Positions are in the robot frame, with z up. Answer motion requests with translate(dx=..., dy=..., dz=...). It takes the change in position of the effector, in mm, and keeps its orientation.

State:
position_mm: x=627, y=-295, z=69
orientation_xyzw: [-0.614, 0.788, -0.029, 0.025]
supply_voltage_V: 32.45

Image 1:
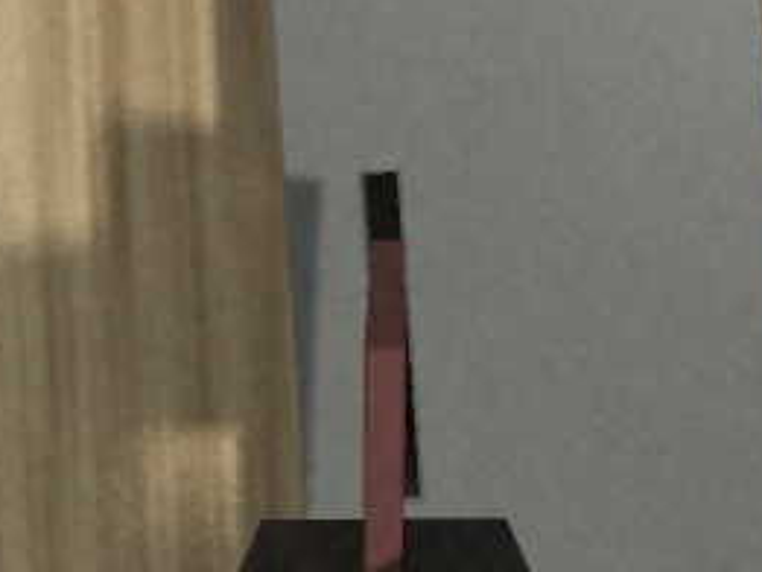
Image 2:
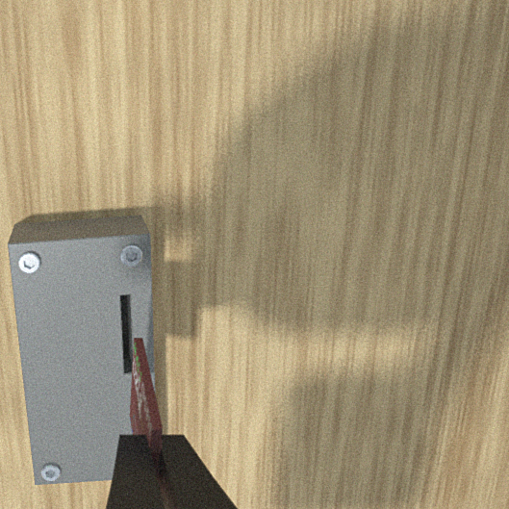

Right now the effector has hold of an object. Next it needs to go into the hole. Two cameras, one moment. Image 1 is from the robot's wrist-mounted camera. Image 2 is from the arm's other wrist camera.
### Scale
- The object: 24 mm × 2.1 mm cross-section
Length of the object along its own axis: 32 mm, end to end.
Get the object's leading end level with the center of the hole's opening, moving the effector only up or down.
translate(dx=0, dy=0, dz=-21)
